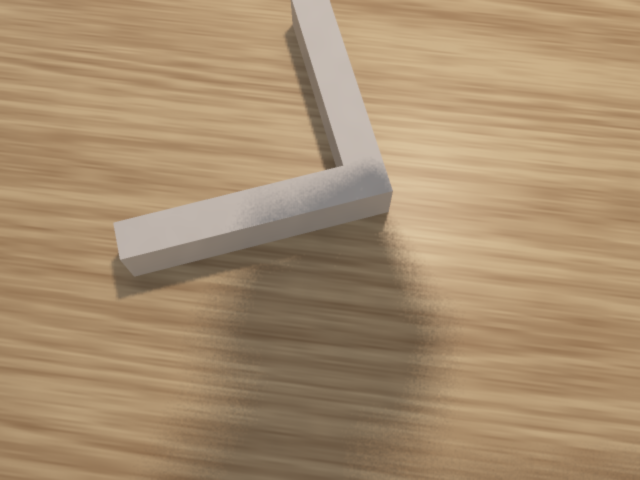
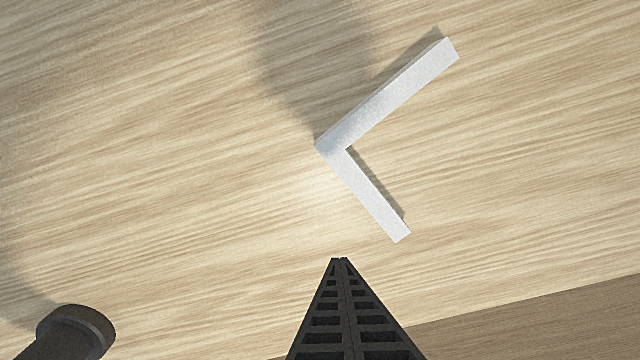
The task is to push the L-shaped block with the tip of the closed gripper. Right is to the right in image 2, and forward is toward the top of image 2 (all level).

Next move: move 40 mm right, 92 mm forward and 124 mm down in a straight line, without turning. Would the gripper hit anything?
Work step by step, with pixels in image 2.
Path of the gripper's tip: (339, 262) to (372, 102)
Height above the table: 139 mm to 15 mm
After 141 mm, a finger hits the L-shaped block at (375, 109).
Answer: Yes.
